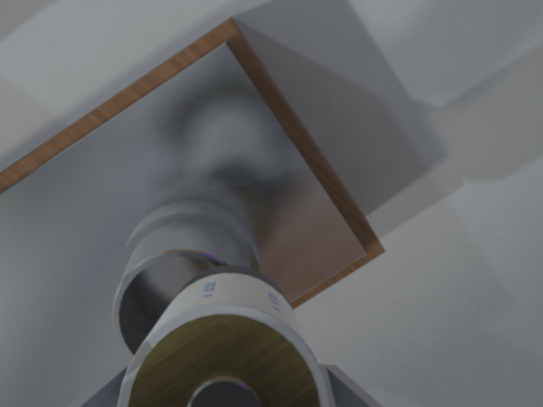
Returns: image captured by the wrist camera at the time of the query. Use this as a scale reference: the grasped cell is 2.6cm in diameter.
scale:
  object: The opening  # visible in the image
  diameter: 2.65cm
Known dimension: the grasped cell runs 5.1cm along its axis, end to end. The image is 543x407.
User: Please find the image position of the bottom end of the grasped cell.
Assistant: (230, 332)

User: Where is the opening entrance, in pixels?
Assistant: (182, 317)

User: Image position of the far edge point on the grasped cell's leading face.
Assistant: (224, 402)

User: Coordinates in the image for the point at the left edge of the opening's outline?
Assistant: (118, 312)

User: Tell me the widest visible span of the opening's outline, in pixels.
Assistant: 128 px

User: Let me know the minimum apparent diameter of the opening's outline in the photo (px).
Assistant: 120 px

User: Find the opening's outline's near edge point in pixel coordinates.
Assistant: (188, 257)

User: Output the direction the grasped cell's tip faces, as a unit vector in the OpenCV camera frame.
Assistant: [0.00, 0.18, 0.98]

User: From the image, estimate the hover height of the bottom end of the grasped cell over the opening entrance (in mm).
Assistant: 5.5 mm

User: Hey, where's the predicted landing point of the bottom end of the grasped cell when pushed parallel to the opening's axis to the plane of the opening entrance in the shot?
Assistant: (231, 318)

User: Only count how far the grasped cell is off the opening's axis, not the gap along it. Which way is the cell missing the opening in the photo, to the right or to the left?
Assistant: It's missing it to the right.

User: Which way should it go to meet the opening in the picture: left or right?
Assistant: Left

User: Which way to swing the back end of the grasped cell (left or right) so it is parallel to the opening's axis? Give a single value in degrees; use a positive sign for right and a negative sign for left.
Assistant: 2

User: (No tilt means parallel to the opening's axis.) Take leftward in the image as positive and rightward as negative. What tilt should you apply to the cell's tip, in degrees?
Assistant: 2°

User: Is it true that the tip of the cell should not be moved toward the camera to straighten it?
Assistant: No

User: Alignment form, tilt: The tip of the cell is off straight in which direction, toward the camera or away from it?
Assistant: The tip is off straight by 18° away from the camera.
